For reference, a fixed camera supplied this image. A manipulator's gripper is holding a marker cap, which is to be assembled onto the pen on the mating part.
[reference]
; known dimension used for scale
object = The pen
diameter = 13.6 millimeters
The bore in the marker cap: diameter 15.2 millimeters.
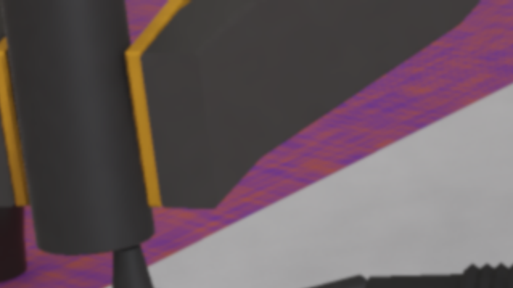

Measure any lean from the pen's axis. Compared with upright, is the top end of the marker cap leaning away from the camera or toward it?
away

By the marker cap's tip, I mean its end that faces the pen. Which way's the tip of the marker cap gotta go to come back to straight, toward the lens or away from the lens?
Away

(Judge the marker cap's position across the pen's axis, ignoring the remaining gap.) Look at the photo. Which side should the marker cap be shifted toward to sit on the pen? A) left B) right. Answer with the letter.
B

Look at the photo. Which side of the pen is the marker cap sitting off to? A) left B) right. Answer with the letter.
A
